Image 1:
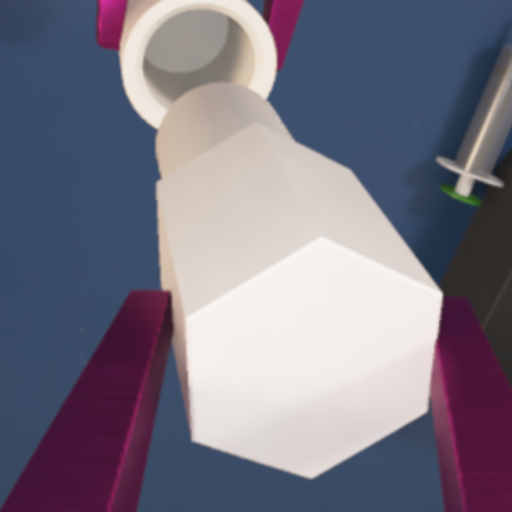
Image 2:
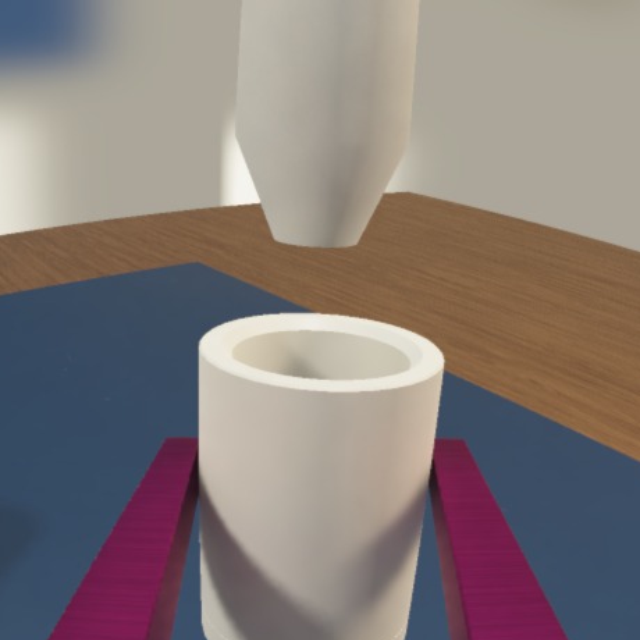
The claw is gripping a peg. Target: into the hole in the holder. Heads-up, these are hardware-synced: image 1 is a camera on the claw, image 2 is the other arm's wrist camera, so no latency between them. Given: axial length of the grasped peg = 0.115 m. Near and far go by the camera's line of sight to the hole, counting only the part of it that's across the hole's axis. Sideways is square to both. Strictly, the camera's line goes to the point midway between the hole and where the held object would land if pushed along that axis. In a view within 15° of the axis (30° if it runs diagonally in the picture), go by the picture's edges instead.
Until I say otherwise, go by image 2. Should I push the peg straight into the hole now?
No. Move the peg 2.4 mm to the right and 9.9 mm nearer to the camera. Then guide it straight in.
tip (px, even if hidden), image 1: (209, 119)
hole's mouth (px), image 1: (200, 66)
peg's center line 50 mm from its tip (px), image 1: (240, 194)
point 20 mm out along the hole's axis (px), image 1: (209, 85)
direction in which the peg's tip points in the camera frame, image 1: [-0.25, -0.45, 0.86]
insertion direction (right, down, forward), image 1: [-0.25, -0.45, 0.86]
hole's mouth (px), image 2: (322, 345)
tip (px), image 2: (315, 240)
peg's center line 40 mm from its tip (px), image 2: (329, 21)
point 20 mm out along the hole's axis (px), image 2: (329, 232)
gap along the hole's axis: 16.9 mm
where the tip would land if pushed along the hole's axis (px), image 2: (310, 328)
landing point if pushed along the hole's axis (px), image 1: (201, 101)
